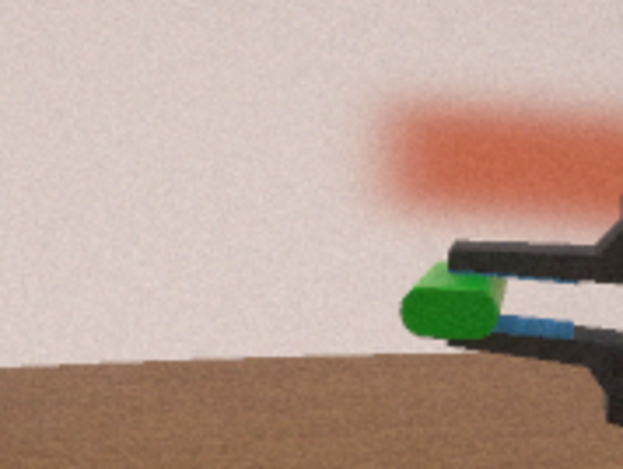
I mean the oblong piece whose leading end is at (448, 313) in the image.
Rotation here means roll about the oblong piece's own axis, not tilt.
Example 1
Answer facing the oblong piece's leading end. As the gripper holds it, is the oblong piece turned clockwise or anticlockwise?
anticlockwise
